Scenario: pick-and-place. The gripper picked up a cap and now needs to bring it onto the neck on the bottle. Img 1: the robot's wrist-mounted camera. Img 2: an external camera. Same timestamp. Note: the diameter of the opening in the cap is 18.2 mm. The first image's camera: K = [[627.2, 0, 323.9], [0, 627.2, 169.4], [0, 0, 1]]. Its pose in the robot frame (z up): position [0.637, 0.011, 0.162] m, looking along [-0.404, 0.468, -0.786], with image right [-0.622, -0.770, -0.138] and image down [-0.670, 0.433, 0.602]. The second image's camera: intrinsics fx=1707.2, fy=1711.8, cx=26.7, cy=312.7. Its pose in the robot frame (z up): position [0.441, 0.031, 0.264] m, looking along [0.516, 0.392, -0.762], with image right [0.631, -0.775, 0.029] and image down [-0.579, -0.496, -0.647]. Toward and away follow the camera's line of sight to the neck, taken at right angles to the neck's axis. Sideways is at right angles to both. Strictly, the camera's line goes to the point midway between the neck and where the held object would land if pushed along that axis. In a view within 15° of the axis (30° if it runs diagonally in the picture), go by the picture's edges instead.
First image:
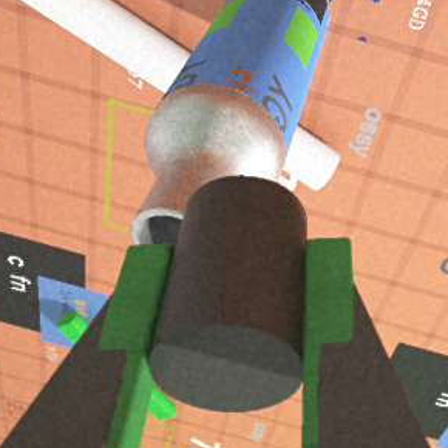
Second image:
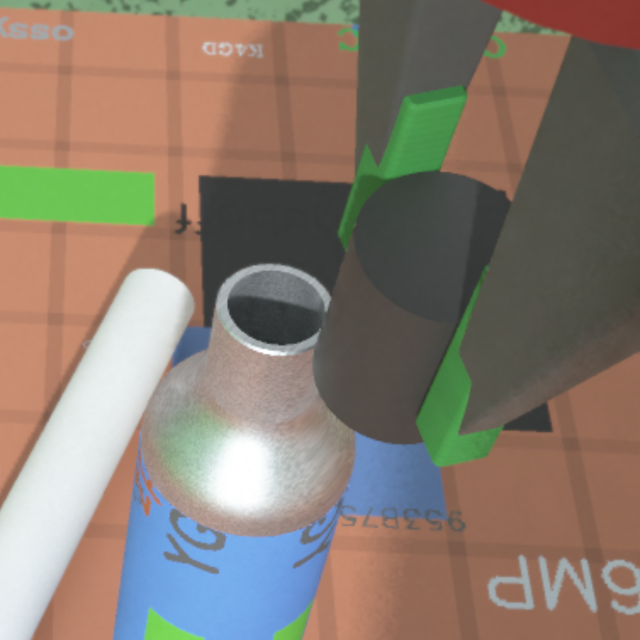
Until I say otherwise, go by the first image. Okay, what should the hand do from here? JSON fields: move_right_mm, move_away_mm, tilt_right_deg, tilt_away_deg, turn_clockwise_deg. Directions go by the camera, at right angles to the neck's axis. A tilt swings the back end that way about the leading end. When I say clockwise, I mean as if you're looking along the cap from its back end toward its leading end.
{"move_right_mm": -11.8, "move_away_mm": 17.1, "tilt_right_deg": -9, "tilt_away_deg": 1, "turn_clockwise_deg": 0}
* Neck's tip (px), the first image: (171, 241)
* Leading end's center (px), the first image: (246, 220)
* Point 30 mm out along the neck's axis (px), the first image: (112, 365)
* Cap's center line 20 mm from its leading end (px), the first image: (235, 306)
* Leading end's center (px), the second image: (393, 372)
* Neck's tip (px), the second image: (276, 307)
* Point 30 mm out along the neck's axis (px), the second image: (307, 161)
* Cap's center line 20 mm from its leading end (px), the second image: (424, 296)
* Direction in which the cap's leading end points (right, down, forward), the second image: [-0.02, 0.53, 0.85]
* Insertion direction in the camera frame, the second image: [-0.03, 0.65, 0.76]
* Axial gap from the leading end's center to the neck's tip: 3.6 mm
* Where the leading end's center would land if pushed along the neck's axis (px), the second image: (388, 388)
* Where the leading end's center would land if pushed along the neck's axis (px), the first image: (250, 208)
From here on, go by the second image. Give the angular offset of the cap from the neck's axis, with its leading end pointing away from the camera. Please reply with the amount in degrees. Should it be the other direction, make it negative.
8
